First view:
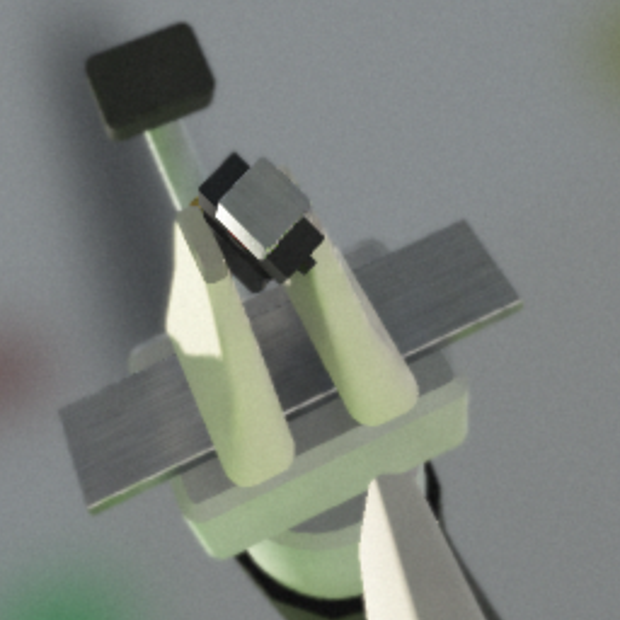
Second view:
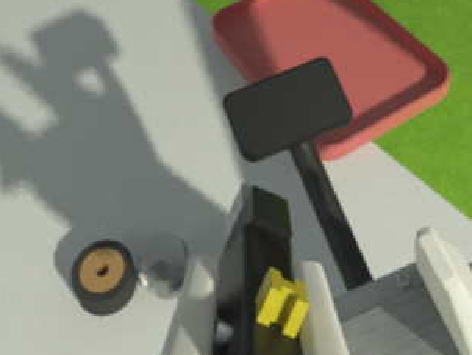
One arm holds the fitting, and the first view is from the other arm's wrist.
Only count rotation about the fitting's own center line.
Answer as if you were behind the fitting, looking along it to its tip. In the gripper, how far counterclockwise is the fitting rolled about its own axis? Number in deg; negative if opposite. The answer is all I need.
-21.5
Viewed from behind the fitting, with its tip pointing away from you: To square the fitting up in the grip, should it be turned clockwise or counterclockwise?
counterclockwise
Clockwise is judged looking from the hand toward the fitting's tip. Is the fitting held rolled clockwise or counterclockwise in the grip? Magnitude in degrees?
21.5° clockwise
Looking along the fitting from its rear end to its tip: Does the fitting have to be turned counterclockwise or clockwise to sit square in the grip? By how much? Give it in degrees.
21.5° counterclockwise
